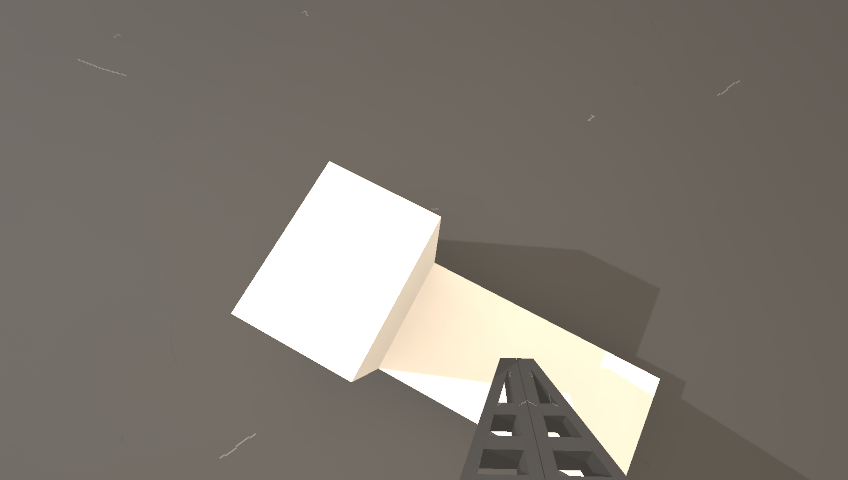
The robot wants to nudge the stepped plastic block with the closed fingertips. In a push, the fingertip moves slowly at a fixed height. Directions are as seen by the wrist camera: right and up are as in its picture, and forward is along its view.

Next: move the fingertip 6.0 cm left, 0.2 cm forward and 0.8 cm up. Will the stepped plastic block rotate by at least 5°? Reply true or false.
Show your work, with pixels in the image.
The push goes from [515, 364] to [308, 334].
In the image, it goes mostly left.
The center of mass is at [418, 317].
The push's line passes below the center of mass.
Pushing left, below the center of mass, turns it clockwise.
Answer: true

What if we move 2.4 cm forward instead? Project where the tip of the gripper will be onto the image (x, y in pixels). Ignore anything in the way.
[499, 342]

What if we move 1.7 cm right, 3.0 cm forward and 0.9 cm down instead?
[543, 364]
